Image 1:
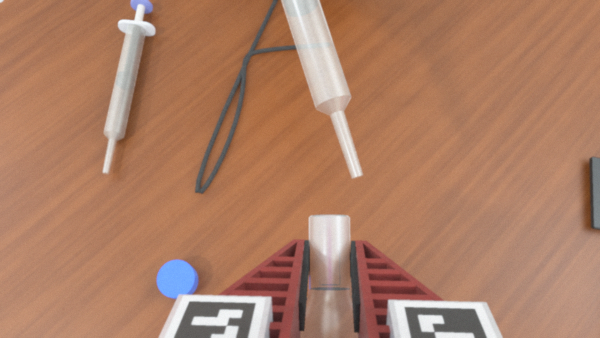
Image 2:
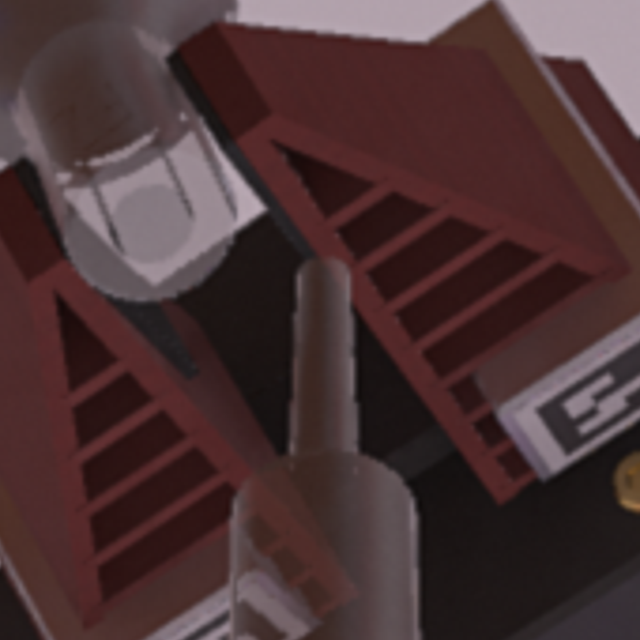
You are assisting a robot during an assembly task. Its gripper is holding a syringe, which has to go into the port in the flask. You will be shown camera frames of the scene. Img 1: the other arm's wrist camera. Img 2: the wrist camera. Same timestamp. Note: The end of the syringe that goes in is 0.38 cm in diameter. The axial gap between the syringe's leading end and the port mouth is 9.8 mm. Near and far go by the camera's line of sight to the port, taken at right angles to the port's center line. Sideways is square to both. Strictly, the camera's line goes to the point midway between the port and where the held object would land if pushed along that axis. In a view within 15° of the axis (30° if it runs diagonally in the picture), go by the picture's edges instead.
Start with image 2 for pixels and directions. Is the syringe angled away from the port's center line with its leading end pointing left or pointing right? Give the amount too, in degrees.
Right, 16°

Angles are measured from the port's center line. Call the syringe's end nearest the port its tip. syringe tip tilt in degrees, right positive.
16

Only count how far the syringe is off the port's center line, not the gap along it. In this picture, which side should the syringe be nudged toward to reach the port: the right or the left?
It should be nudged toward the left.

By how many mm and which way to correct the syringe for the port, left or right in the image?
8.0 mm left

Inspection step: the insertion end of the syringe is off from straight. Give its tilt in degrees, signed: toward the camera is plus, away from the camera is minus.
5°
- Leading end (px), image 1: (357, 176)
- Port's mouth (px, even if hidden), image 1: (329, 216)
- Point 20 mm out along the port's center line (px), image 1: (328, 142)
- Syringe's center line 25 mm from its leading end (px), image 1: (328, 88)
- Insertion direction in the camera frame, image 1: [0.00, 0.99, -0.17]
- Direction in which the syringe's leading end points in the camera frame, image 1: [0.29, 0.94, -0.15]
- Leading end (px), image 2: (323, 277)
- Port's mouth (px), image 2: (151, 224)
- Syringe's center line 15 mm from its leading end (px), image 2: (323, 446)
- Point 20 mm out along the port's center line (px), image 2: (220, 384)
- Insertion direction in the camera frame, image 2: [-0.18, -0.59, 0.78]
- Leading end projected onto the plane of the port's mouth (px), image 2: (285, 203)
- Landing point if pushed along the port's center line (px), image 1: (358, 214)

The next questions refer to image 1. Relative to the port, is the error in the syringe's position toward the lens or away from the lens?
Toward the lens
